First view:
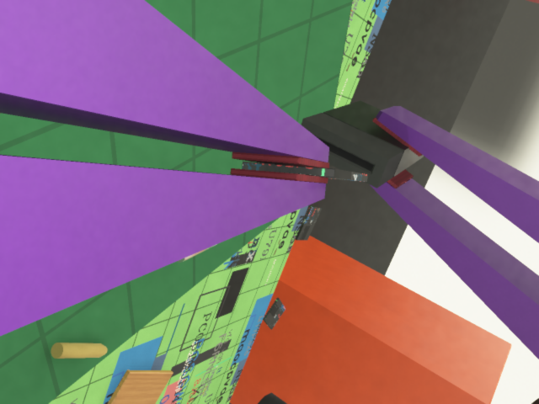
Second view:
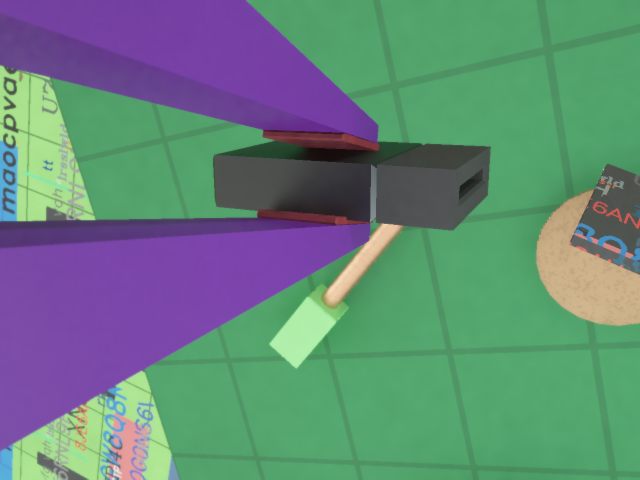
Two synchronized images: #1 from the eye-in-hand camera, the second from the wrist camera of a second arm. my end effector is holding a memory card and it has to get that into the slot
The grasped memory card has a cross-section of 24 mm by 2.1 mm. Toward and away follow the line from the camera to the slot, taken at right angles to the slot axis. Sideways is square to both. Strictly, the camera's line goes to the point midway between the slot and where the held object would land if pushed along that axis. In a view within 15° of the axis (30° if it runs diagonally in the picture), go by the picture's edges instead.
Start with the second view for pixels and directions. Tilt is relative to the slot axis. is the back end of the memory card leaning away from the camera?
yes
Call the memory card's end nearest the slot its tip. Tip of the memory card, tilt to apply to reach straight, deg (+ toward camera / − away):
-2°
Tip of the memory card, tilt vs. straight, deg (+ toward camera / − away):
2°
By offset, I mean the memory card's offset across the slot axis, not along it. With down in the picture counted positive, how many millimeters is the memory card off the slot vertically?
1.5 mm
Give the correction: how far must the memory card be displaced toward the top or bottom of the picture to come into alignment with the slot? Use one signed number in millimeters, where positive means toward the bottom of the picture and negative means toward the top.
-1.5 mm
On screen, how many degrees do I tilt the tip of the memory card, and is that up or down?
19°, down
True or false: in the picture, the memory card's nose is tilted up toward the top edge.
True
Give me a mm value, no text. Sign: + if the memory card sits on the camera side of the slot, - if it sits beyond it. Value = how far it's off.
6.1
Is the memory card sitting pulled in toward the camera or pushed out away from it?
Pulled in toward the camera, 6.1 mm.
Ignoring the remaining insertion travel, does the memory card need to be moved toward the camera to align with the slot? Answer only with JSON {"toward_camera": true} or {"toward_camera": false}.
{"toward_camera": false}
